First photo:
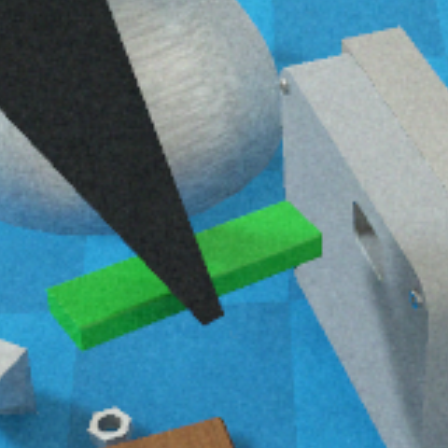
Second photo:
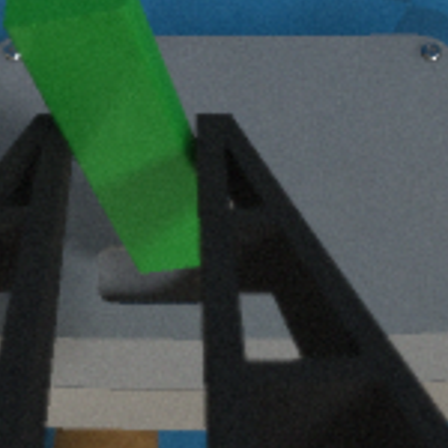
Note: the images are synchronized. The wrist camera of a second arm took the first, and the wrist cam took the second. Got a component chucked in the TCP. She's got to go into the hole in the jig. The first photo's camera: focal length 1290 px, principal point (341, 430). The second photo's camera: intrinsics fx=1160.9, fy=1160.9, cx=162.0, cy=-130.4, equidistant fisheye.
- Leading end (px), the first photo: (303, 228)
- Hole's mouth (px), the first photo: (368, 241)
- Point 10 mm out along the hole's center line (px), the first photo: (325, 252)
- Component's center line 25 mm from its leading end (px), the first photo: (205, 266)
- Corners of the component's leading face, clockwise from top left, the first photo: (285, 198), (323, 233), (321, 258), (284, 223)
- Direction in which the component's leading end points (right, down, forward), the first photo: [0.81, -0.39, 0.44]
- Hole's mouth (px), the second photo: (154, 274)
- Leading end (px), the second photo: (184, 248)
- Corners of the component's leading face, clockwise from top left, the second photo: (137, 236), (231, 222), (233, 261), (137, 274)
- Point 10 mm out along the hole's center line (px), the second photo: (154, 239)
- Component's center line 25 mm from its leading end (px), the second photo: (140, 157)
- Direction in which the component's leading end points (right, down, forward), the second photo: [0.25, 0.73, 0.64]
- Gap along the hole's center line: 13.5 mm
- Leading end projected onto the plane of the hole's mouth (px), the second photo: (183, 296)
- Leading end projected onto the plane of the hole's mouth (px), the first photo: (360, 213)

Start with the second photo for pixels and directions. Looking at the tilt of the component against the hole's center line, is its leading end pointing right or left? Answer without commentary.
Right

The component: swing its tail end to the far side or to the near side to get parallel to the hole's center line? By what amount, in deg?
5° to the far side

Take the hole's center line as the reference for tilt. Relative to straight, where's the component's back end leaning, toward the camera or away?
It's leaning toward the camera.

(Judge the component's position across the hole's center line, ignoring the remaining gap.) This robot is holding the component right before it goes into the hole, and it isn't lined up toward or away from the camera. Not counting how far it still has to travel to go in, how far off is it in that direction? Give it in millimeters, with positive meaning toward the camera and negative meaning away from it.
+4.2 mm

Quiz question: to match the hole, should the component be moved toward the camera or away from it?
Away from it

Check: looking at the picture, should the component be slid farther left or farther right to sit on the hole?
Farther left

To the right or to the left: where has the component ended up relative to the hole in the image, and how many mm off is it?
To the right, 4.6 mm

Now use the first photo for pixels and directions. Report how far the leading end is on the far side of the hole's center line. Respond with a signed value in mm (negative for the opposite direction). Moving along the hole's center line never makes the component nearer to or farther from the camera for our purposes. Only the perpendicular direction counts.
+0.6

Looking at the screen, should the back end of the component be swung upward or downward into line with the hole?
upward

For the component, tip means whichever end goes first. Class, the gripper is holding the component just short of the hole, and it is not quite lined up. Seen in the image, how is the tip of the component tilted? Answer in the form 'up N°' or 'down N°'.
up 6°
